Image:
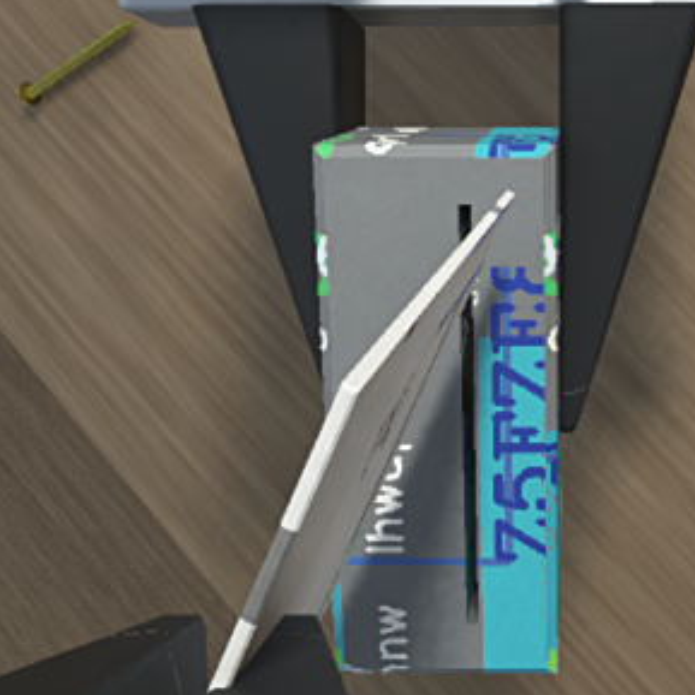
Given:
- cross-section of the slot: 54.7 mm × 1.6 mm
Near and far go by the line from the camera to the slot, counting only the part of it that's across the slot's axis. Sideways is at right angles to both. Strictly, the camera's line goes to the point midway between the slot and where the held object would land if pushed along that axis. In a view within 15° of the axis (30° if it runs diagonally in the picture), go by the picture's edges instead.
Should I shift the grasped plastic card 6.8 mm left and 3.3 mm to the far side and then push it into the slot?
Not yet. That move goes the wrong way. Roll the grasped plastic card 25 degrees counterclockwise, as seen from its back end. Shift the grasped plastic card 6.8 mm right and 3.3 mm to the far side. Then slide it straight in.
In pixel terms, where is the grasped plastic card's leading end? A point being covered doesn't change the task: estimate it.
[416, 402]
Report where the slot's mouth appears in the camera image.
[468, 422]
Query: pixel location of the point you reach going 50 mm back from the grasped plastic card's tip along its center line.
[315, 569]
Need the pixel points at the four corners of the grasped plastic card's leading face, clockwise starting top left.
[502, 201], [509, 205], [336, 587], [329, 584]
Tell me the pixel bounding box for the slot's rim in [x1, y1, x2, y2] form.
[458, 210, 478, 618]
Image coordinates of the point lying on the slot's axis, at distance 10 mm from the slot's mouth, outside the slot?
[461, 445]
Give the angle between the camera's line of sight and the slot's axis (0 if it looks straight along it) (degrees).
17 degrees
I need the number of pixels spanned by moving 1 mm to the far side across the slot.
7.6
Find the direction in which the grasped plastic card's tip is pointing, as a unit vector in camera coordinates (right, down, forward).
[0.06, -0.23, 0.97]
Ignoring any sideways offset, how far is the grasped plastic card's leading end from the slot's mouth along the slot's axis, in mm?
10.9 mm
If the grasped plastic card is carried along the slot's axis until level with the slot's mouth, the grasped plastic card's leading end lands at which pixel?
[427, 379]
